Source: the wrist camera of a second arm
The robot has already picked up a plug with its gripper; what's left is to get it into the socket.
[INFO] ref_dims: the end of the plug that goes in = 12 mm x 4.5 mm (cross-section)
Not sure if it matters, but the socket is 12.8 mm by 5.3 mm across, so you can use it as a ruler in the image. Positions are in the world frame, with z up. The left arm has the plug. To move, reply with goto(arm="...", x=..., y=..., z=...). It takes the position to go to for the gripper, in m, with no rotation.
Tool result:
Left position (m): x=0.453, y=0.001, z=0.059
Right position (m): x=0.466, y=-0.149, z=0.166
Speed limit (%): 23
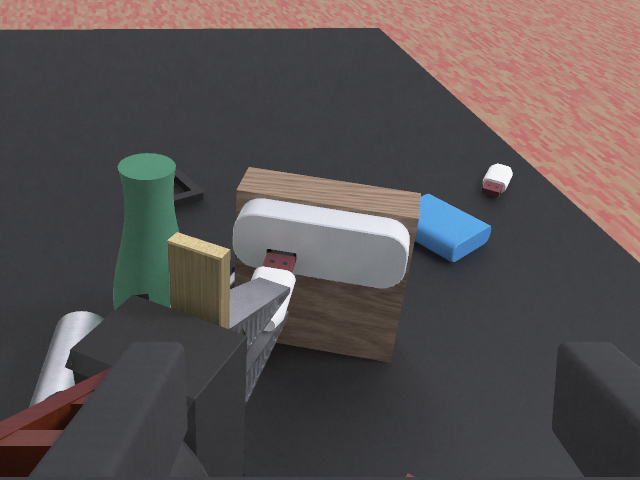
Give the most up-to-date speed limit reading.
23%
